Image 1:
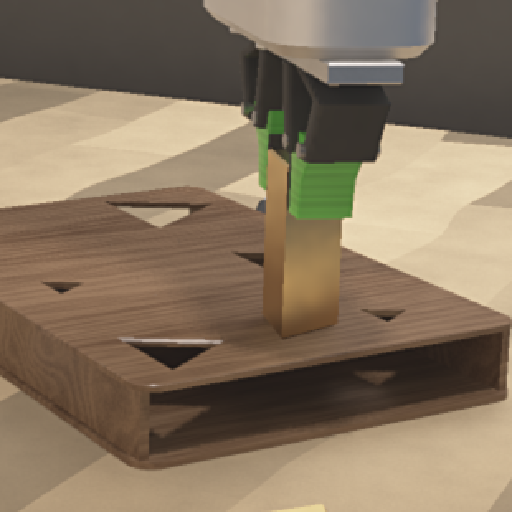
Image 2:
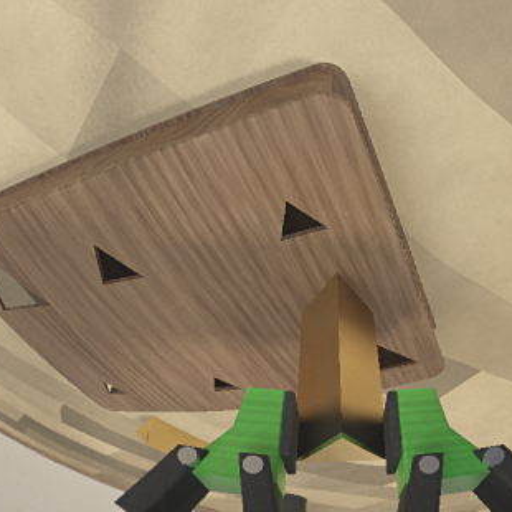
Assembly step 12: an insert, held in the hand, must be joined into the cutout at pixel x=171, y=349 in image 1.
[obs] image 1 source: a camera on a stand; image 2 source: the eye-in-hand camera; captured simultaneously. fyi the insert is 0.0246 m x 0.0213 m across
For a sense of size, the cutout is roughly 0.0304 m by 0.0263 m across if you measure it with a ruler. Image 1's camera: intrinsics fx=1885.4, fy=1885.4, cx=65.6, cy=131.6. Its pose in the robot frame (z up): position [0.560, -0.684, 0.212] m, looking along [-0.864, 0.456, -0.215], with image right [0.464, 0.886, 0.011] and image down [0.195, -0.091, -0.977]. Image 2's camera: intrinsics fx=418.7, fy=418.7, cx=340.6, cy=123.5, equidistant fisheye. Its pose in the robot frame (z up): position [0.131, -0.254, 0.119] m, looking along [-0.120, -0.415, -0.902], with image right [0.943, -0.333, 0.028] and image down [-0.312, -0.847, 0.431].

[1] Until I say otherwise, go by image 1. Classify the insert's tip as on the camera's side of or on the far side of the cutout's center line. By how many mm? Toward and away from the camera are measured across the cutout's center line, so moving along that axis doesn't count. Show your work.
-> Image 1: tip at (293, 327), cutout at (171, 349)
Image 2: tip at (337, 299), cutout at (376, 361)
Let g be the gap along the axis, d the offset away from image 1's camera, and s the offset to the right in image 1
s ≈ 37.1 mm
In image 1 it looks 7.9 mm out along the axis: 0.95 g + 0.32 d - 0.01 s = 7.9
In image 2 it looks -10.8 mm across the axis (right is positive): -0.94 d + 0.34 s = -10.8
Solving: g = 0.3 mm, d = 24.9 mm
Answer: Far side, 24.9 mm

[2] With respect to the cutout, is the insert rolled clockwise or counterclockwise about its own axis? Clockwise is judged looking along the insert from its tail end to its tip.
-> Clockwise
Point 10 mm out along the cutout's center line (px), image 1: (172, 317)
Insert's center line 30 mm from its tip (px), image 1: (297, 235)
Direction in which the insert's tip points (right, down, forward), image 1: [-0.01, 0.98, 0.21]
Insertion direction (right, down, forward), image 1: [-0.01, 0.98, 0.21]
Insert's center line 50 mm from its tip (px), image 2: (341, 437)
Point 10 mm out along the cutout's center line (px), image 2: (378, 382)
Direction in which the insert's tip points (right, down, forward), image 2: [-0.03, -0.43, 0.90]
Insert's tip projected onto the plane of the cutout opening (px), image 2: (337, 298)
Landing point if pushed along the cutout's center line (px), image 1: (293, 328)
